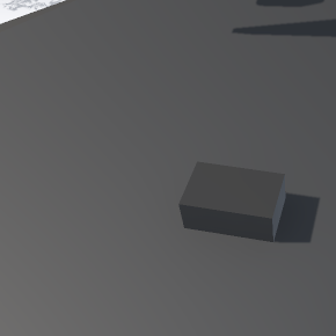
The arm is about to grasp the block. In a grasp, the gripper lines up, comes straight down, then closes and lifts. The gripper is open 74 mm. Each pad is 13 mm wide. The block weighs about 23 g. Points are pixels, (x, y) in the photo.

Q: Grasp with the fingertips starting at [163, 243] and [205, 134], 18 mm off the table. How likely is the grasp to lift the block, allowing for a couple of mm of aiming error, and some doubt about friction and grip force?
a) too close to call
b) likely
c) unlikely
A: a
